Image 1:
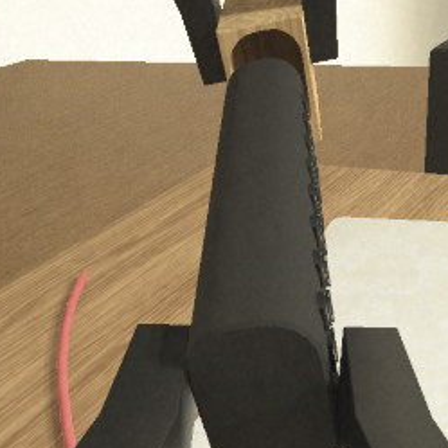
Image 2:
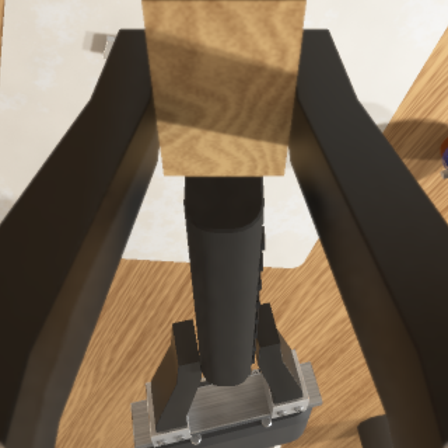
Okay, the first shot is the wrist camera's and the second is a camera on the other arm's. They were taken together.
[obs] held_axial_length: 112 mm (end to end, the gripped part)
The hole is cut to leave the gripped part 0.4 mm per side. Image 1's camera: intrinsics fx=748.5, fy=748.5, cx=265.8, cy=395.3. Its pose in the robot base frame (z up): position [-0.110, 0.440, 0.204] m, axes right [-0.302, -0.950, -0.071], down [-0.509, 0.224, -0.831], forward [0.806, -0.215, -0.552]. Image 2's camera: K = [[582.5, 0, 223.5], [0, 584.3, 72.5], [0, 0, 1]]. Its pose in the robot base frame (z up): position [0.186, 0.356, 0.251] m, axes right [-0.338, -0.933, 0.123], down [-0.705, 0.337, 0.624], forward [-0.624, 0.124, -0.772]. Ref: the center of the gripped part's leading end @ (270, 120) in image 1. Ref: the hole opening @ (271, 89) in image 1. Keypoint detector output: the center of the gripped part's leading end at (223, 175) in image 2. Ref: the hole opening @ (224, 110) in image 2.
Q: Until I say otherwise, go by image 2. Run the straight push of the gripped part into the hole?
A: Yes. It's lined up and straight, so guide it straight in.
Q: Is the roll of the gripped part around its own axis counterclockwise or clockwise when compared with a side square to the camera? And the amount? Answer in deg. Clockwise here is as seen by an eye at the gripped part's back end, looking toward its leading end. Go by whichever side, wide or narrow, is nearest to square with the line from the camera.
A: 1 degree counterclockwise
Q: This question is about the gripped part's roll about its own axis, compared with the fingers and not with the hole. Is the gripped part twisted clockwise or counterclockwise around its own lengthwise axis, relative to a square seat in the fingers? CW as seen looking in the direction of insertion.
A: Counterclockwise
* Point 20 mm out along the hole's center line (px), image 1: (270, 114)
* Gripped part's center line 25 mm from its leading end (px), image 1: (269, 160)
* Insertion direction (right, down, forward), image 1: [0.02, -0.65, 0.76]
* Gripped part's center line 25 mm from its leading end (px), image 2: (224, 227)
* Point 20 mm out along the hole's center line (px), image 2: (224, 165)
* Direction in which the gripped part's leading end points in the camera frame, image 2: [-0.01, -0.70, -0.72]
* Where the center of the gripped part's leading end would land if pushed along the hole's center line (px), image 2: (223, 110)
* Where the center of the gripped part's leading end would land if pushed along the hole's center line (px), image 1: (271, 88)
